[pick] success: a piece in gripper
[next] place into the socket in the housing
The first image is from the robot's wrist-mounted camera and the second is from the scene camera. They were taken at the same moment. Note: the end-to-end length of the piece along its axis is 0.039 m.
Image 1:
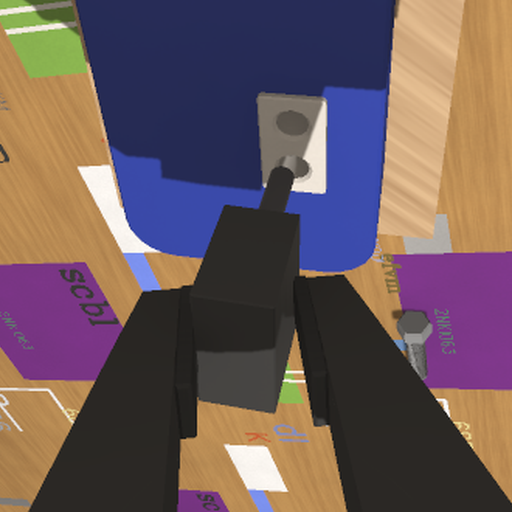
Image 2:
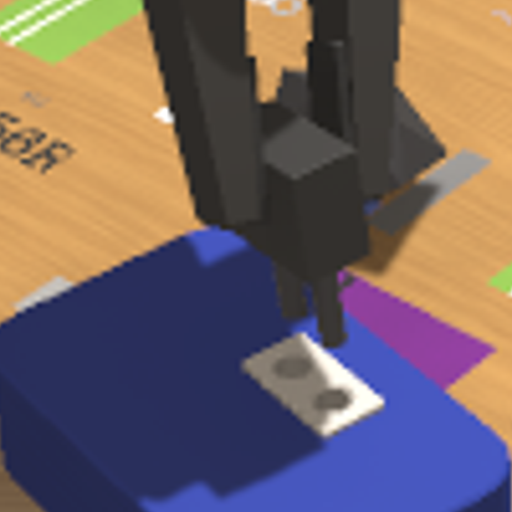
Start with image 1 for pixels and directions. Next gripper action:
Tilt the piece's back end 3° right and 7° to the far side, pivoting on its tip. Shift the piece 1.6 mm to the near side. Then slide it straight in.
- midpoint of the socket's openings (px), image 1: x=292, y=148
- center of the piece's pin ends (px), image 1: x=282, y=200
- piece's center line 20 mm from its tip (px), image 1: x=260, y=272
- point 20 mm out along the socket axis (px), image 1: x=276, y=220
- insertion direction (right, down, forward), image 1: [0.18, -0.67, 0.72]
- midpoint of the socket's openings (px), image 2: x=312, y=380
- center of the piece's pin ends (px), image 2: x=314, y=327
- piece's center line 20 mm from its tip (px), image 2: x=297, y=231
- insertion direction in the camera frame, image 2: [0.04, 0.84, 0.54]
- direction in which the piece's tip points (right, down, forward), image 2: [0.13, 0.87, 0.47]
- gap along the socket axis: 13.3 mm
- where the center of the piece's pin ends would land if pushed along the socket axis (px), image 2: x=317, y=385
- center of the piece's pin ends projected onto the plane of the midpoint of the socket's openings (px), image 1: x=292, y=154
